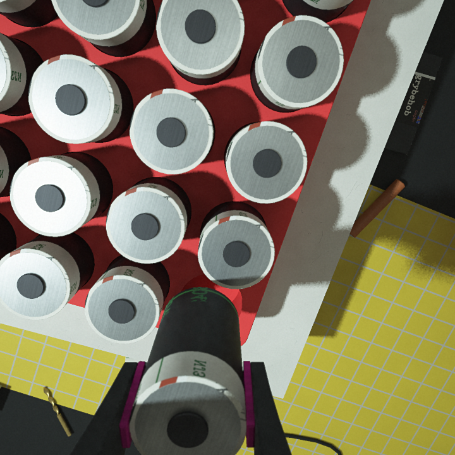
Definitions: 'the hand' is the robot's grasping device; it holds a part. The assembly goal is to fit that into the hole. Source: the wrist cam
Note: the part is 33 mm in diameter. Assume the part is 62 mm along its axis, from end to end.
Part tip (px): (200, 322)
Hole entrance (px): (210, 303)
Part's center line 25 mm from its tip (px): (196, 355)
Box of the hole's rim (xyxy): [178, 273, 242, 332]
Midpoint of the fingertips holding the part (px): (194, 370)
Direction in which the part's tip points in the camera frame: [-0.01, -0.25, 0.97]
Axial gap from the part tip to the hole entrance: 0.0382 m
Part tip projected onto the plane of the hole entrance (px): (204, 287)
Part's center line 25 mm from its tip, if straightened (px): (197, 354)
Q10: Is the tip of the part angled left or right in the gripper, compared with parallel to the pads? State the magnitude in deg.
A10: 0°
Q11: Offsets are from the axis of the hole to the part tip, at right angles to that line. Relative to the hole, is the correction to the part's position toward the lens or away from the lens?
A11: Away from the lens
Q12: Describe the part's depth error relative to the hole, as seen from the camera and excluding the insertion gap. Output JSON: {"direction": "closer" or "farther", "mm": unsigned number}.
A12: {"direction": "closer", "mm": 8.9}
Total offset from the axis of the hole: 0.0097 m
